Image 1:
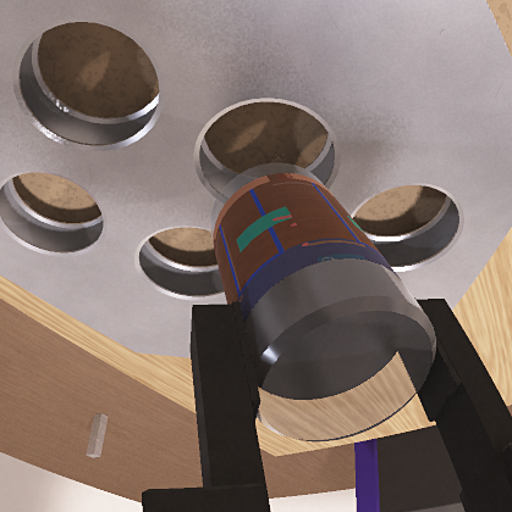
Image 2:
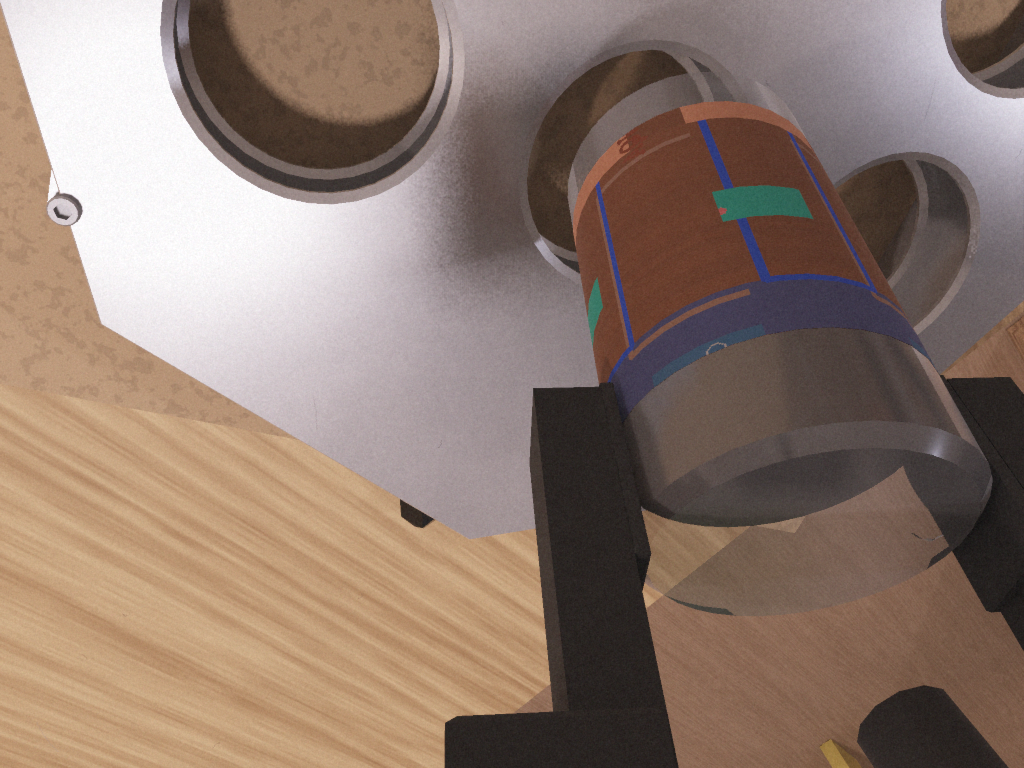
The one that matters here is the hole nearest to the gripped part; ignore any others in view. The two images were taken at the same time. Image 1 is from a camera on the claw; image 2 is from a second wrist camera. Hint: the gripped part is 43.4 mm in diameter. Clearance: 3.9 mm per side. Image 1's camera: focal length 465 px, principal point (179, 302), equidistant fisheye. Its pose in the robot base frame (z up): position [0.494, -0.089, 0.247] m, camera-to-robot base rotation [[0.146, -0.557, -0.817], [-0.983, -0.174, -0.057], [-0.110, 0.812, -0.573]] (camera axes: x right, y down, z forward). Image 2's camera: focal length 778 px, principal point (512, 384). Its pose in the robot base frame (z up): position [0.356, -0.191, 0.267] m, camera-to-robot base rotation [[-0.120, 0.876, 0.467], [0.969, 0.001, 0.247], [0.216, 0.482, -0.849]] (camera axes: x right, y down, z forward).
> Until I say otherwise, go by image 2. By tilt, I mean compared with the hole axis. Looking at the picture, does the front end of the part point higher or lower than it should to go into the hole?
higher
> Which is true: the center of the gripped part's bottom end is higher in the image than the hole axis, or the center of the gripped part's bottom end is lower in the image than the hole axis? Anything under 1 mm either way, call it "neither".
higher
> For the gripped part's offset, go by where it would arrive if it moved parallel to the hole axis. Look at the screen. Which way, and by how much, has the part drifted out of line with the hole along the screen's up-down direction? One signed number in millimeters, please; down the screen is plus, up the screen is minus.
-6.2 mm
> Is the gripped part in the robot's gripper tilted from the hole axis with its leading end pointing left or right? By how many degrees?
9° right
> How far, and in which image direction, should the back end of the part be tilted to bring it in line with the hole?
9° to the right
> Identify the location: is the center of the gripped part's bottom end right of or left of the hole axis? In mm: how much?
1.9 mm left
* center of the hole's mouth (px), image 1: (267, 161)
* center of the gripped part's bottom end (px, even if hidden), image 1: (271, 220)
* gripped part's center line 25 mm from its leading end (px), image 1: (290, 256)
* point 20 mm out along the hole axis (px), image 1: (268, 196)
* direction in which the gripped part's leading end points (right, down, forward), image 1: [-0.06, -0.59, 0.81]
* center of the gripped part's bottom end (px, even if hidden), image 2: (681, 177)
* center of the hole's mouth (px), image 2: (641, 176)
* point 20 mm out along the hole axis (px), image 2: (677, 202)
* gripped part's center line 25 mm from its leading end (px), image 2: (710, 263)
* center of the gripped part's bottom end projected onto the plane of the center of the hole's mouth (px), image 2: (635, 147)
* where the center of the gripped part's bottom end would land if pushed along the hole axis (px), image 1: (269, 175)
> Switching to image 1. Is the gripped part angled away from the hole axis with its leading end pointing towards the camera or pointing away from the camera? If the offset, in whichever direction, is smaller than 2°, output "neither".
away
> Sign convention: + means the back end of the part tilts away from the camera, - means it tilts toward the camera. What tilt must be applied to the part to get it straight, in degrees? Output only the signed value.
+17
